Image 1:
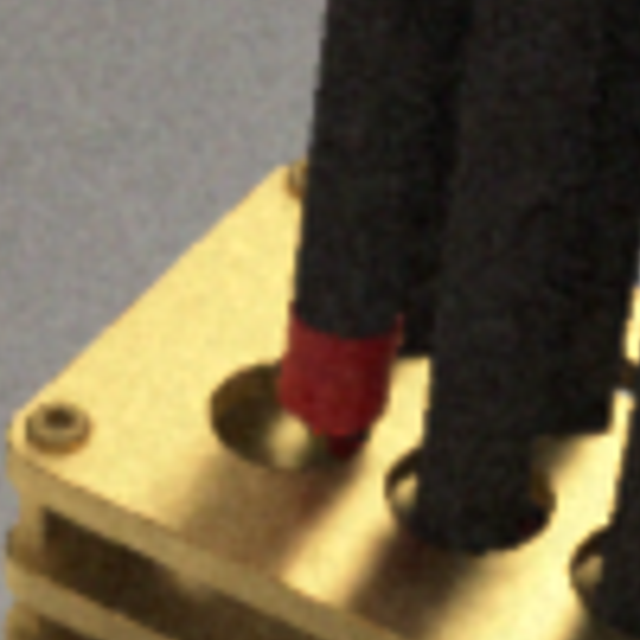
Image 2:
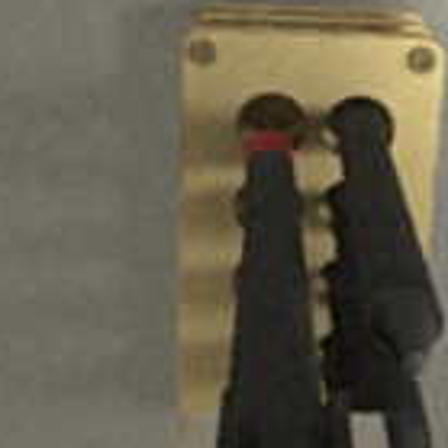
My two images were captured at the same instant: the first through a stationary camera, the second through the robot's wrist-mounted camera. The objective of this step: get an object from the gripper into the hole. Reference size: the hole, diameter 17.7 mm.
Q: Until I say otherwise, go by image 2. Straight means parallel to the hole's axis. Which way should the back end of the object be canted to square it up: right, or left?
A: It should be canted left.

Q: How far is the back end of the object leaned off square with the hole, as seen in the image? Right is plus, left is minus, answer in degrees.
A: 2.0°

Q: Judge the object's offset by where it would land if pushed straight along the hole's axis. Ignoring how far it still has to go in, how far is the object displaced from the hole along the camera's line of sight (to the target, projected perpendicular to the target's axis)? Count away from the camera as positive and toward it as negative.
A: +5 mm

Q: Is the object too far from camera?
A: Yes
